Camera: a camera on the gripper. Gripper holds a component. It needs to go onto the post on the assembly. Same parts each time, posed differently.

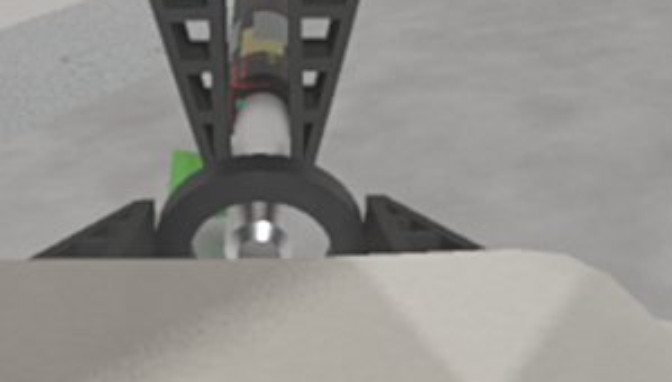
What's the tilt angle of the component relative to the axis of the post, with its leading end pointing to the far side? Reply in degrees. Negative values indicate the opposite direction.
-3
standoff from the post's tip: 0.0033 m

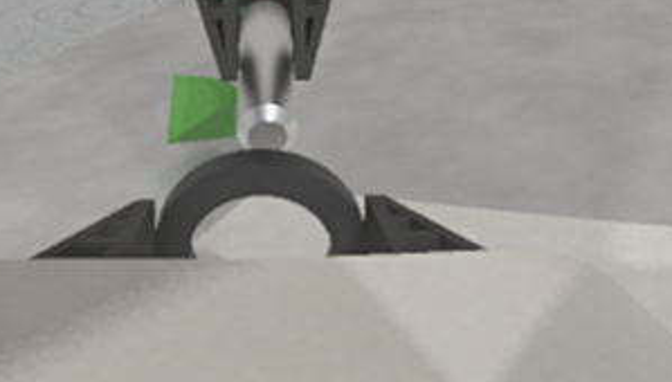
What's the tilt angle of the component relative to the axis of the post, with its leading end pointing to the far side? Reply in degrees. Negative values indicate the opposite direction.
5
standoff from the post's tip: 0.0257 m

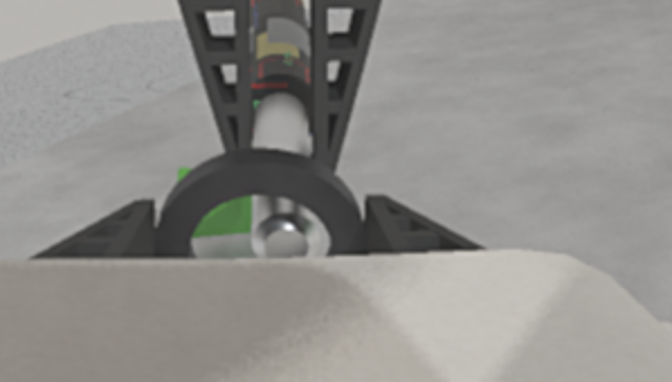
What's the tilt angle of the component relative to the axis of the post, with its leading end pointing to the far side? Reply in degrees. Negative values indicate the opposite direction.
0
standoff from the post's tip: 0.0028 m

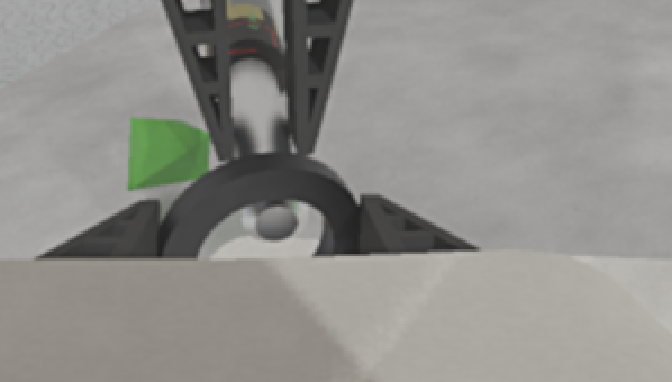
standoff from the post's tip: 0.0067 m

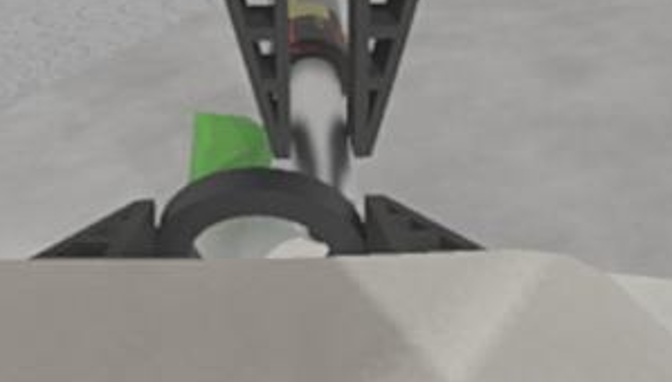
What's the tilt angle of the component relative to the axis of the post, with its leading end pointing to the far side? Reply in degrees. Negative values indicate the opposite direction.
-10
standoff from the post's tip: 0.0047 m

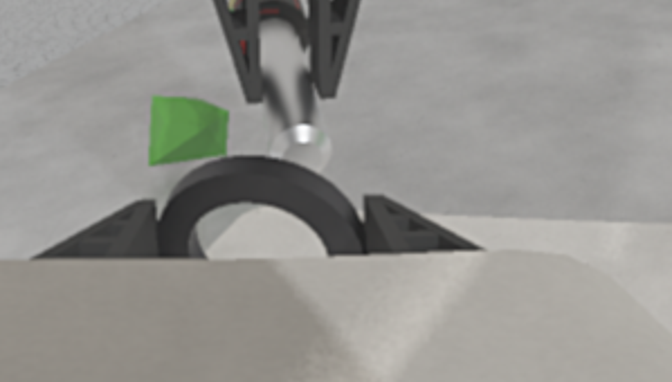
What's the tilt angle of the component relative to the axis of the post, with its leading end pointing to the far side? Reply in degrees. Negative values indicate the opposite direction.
0
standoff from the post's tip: 0.0208 m

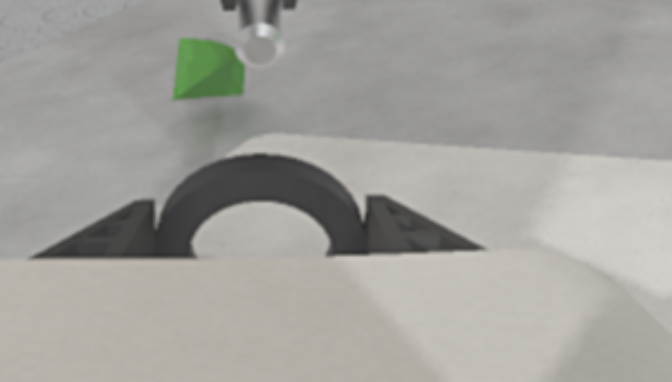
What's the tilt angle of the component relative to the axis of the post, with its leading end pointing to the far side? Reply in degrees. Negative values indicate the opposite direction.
0
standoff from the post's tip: 0.0658 m
